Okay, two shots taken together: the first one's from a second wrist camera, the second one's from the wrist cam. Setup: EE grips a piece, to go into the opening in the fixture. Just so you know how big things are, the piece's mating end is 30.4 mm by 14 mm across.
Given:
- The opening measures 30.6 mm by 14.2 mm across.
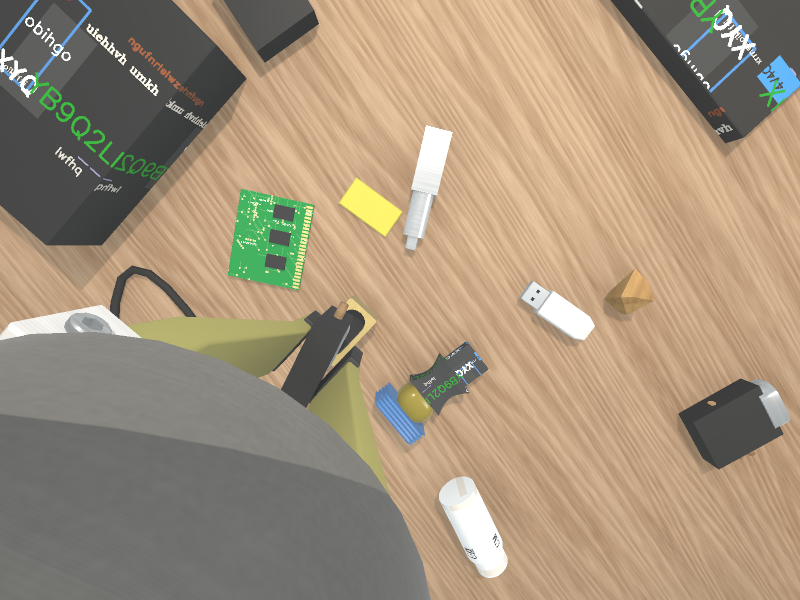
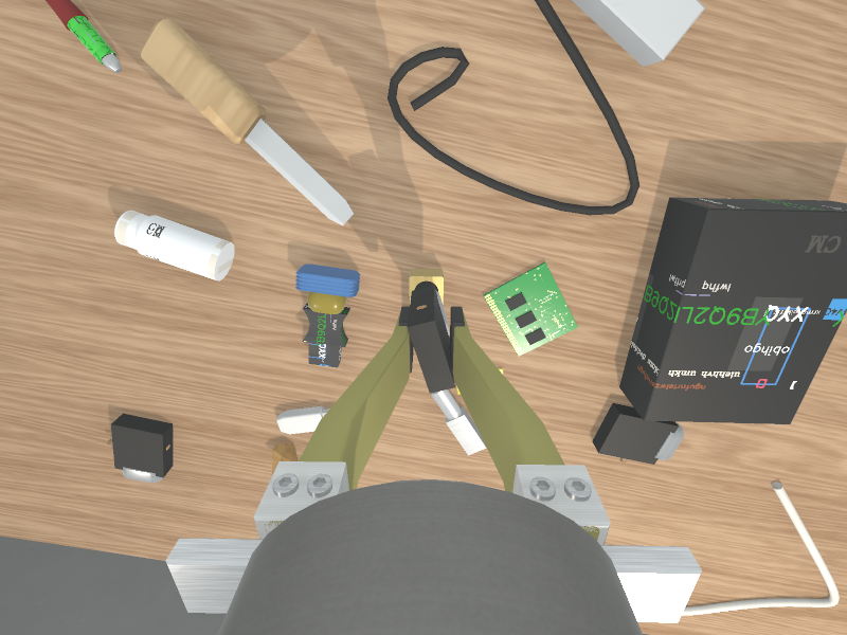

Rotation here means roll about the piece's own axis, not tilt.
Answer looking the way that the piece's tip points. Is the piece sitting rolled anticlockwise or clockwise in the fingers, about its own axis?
anticlockwise
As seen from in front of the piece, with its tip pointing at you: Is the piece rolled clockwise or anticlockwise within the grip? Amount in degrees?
16° clockwise
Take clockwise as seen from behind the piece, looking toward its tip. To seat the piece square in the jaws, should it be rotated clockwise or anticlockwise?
clockwise
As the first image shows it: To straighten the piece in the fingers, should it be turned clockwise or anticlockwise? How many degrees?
16° clockwise
